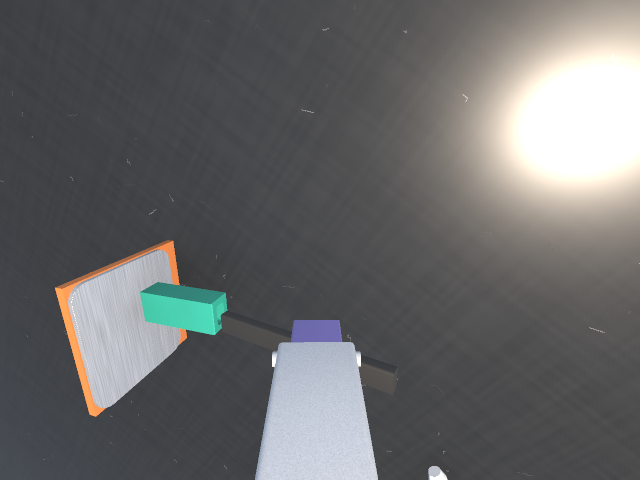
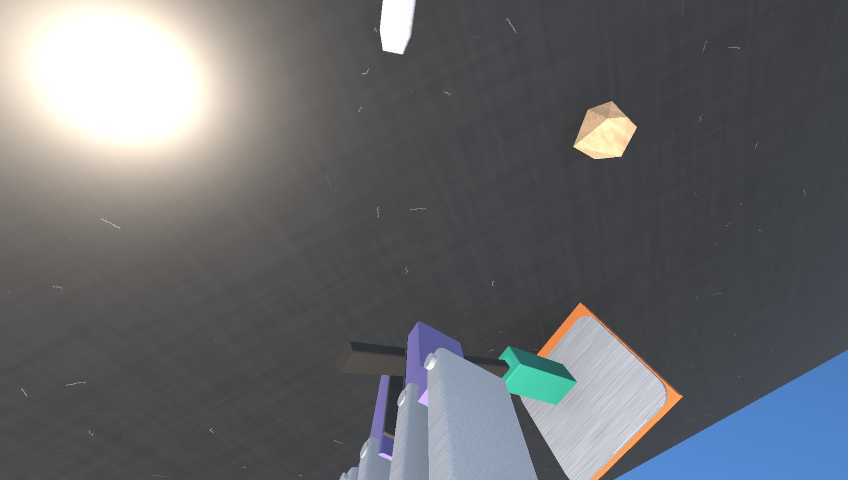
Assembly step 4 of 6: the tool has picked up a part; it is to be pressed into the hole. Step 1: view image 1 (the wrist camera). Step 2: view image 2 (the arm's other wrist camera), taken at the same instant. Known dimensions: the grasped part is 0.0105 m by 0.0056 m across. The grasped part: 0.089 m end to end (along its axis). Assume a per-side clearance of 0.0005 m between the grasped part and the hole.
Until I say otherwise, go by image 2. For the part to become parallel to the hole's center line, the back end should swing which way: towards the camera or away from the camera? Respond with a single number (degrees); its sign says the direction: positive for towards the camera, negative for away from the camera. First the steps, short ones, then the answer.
If it were straight, the part would be seen about 46° from end-on
It's seen about 37° from end-on
Its back end leans 46 - 37 = 9° towards the camera, so its tip points away from the camera
So: -9
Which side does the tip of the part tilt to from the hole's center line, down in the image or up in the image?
up
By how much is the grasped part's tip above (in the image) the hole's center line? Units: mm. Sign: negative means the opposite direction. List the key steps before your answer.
Tip at (501,370), hole at (503,367)
Gap along the axis ≈ 5.7 mm
Pushed straight in, it lands at (509,373)
Its miss has a component of 4.2 px down in the image
Scale that way ≈ 2.04 px/mm
Offset = 4.2 / 2.04 = 2.1 mm
So: -2.1
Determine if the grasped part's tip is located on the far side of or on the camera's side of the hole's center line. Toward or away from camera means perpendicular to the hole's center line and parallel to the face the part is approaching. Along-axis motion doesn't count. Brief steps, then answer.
Image 2: tip at (501,370), hole at (503,367)
Image 1: tip at (225,321), hole at (220,313)
Let g be the gap along the axis, d the offset away from image 2's camera, and s the offset downward in image 2
s ≈ 2.0 mm
In image 2 it looks 1.0 mm out along the axis: 0.71 g + 0.7 d - 0.01 s = 1.0
In image 1 it looks 3.4 mm across the axis (down is positive): -0.94 d - 0.35 s = 3.4
Solving: g = 5.7 mm, d = -4.4 mm
So: camera's side
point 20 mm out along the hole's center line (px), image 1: (254,319)
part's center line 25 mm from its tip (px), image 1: (264,334)
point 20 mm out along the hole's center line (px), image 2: (475,358)
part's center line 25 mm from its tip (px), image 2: (467,367)
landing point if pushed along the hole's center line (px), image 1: (215,319)
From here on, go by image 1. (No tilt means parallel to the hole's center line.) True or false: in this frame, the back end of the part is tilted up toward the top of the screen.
False
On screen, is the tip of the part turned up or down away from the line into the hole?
up
